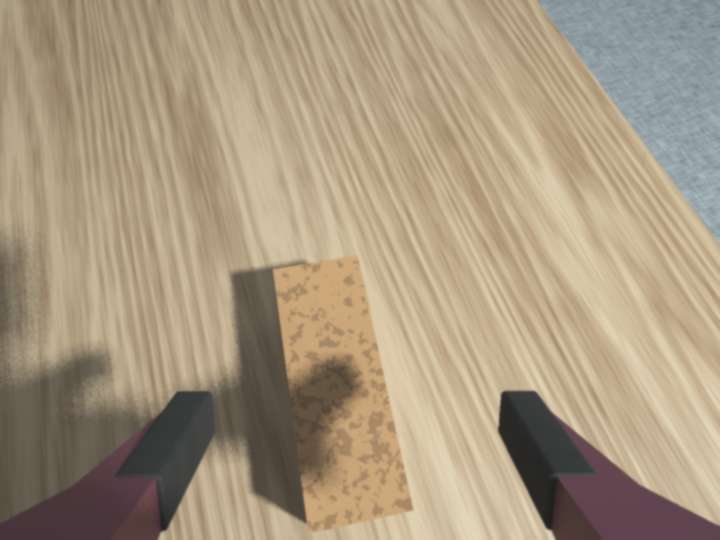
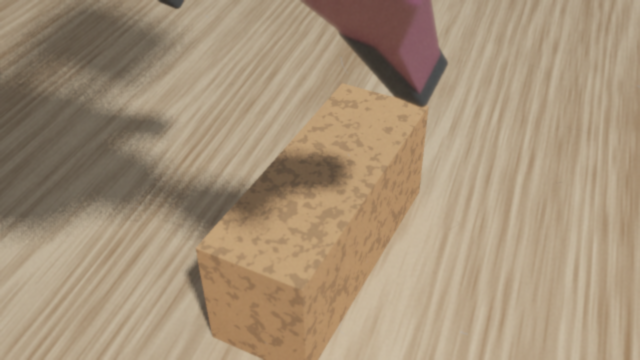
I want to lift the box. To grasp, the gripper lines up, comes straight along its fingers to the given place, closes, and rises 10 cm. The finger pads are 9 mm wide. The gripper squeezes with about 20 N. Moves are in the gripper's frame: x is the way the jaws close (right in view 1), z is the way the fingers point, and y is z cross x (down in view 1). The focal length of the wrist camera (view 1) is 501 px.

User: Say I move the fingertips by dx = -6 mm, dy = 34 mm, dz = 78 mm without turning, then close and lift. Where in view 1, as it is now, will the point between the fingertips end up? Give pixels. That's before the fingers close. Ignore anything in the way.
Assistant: (342, 389)

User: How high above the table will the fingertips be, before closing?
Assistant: 25 mm

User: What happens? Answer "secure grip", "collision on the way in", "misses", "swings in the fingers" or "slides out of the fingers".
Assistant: secure grip

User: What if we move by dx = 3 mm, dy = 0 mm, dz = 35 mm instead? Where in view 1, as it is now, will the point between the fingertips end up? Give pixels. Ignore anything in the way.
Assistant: (368, 352)

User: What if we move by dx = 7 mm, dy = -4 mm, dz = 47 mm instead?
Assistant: (379, 327)

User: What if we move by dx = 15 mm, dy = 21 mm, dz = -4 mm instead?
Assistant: (420, 500)

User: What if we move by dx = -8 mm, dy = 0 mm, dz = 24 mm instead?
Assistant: (326, 368)

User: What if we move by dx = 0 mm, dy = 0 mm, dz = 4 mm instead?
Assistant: (355, 403)

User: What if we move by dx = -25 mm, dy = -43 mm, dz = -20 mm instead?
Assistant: (217, 250)

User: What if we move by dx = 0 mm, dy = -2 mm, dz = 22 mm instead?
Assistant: (356, 366)

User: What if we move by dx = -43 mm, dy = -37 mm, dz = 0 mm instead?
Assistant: (159, 258)
